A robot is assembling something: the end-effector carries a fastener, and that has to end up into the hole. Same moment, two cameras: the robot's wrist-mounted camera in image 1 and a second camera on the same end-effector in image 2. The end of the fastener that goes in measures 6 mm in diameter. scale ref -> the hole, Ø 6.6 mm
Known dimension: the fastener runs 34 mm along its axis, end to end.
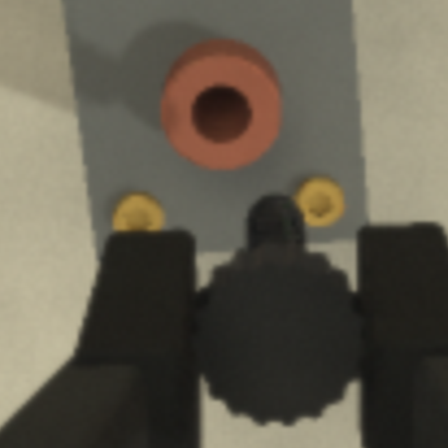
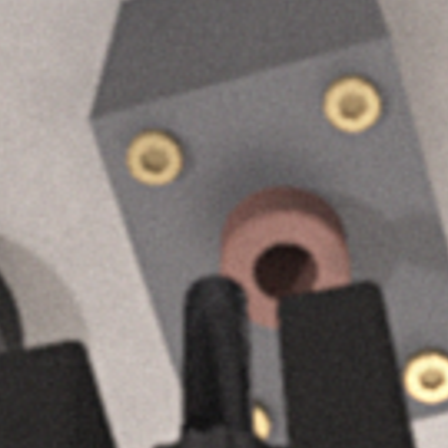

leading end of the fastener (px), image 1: [275, 220]
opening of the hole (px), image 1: [221, 114]
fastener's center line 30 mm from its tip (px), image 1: [278, 326]
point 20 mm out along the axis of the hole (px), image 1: [217, 179]
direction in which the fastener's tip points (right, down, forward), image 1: [-0.02, -0.26, 0.97]
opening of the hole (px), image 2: [285, 272]
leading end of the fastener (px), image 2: [216, 301]
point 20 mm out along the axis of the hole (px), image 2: [292, 370]
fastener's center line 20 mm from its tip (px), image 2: [218, 435]
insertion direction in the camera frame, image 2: [0.02, -0.29, 0.96]
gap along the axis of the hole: 1.61 cm
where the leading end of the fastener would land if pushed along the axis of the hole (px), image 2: [217, 228]
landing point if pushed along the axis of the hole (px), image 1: [273, 165]
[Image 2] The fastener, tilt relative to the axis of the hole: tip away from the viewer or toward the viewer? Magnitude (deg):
toward, 5°
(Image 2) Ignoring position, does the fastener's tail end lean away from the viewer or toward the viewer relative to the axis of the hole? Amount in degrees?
away, 5°
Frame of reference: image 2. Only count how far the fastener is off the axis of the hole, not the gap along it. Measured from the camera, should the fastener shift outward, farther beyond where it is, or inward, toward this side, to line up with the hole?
Outward
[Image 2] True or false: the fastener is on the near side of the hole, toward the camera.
True
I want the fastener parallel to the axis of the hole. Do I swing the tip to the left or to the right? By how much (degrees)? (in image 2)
right, 1°
